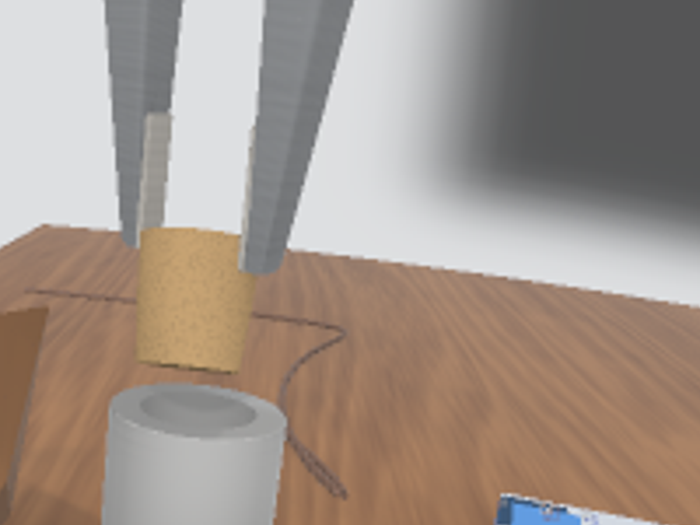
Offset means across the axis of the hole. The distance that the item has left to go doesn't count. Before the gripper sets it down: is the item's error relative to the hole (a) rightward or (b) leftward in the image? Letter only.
b
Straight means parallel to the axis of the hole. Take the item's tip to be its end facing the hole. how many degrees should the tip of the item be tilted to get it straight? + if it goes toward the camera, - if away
-17.8°
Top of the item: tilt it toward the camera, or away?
Toward
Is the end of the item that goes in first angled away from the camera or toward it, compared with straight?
toward
